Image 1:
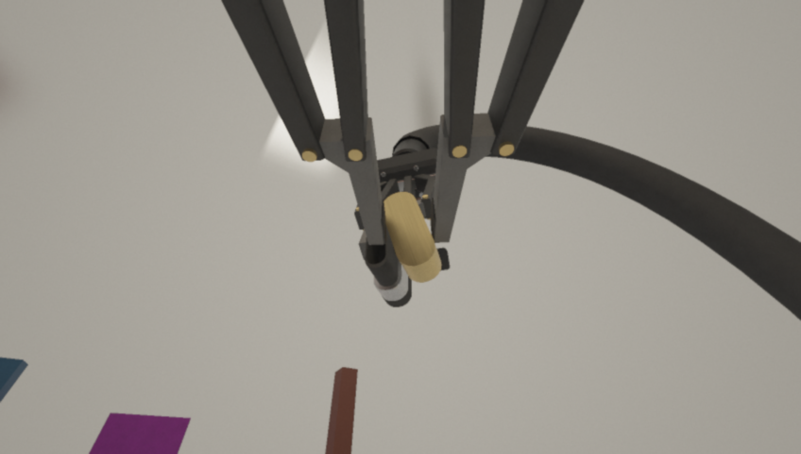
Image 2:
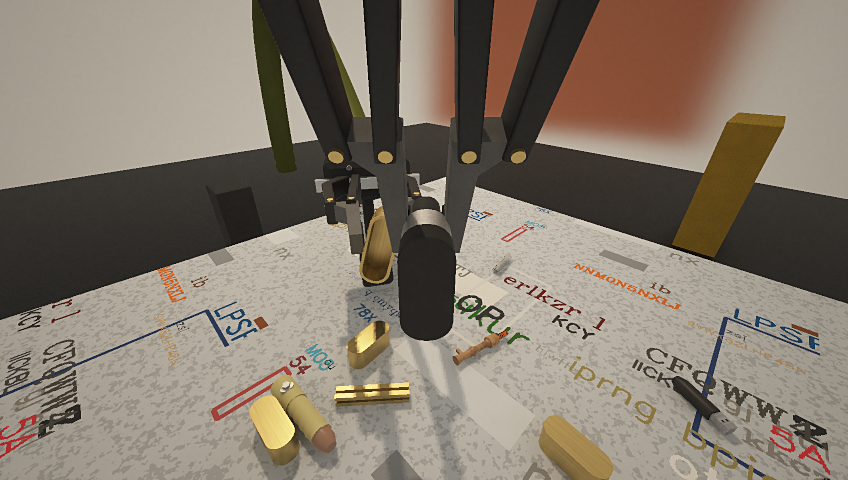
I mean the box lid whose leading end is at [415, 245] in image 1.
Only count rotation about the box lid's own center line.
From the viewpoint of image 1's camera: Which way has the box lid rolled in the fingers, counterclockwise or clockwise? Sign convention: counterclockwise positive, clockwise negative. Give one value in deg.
16
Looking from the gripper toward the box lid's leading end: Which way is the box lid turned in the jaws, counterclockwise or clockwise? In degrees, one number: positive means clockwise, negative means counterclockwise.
-16
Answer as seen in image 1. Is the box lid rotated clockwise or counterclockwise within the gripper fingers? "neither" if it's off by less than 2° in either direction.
Counterclockwise
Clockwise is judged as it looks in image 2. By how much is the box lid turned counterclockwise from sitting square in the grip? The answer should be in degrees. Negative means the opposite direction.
-16
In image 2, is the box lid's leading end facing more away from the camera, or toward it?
Toward
